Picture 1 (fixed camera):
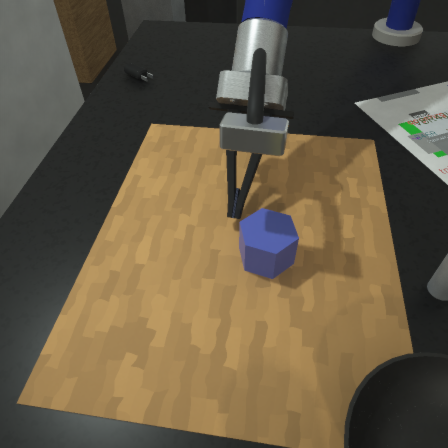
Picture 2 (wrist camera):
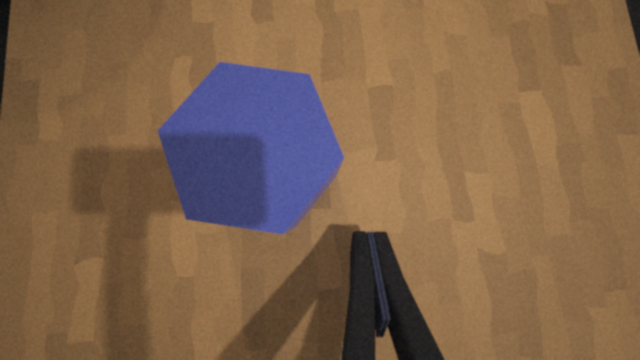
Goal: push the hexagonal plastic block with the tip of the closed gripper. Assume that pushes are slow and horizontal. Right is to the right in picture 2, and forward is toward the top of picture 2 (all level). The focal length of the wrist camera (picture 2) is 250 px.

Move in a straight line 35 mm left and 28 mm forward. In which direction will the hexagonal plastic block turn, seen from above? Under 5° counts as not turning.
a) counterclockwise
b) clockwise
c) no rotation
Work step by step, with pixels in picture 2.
The push goes from (368, 242) to (281, 173).
In picture 2, it goes mostly left.
The center of mass is at (264, 158). Projected to the push's height, it's at (268, 161).
The push's line passes through the center of mass.
Pushing left, through the center of mass, slides it with almost no turn.
Answer: c
